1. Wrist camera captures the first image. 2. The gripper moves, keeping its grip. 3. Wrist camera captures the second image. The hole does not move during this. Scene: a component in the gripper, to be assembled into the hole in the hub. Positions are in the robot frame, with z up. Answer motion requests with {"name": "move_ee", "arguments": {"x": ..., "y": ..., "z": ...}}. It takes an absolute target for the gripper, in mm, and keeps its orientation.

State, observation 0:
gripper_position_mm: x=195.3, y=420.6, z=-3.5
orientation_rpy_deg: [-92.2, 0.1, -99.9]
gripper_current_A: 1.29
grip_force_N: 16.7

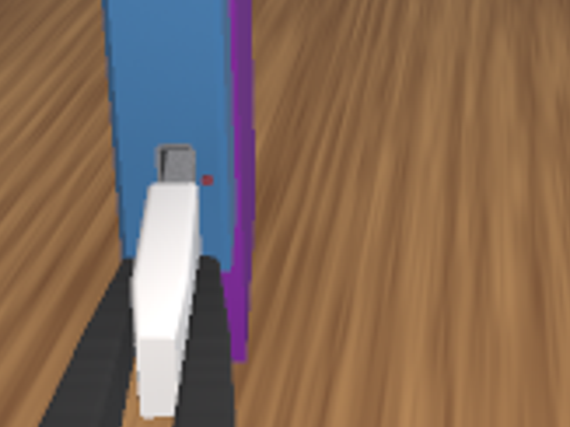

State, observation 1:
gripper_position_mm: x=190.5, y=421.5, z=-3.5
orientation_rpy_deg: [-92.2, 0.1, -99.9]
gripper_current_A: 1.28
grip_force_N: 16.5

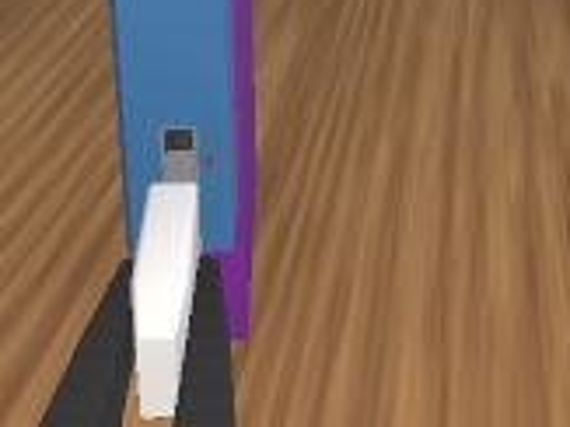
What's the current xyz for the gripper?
x=190.5, y=421.5, z=-3.5
